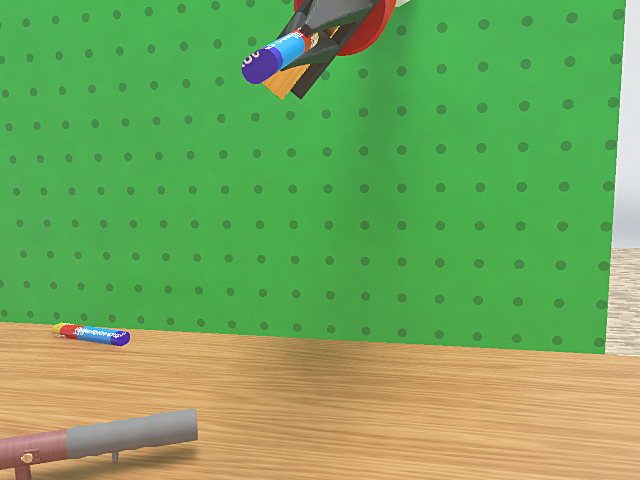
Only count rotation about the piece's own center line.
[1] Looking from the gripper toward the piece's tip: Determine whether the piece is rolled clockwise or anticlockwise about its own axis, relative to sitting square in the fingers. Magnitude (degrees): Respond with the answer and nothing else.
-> Anticlockwise, 17.4°
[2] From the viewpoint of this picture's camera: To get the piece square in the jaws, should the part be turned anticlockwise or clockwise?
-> Anticlockwise
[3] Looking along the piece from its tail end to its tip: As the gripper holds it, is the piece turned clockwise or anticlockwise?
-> Anticlockwise
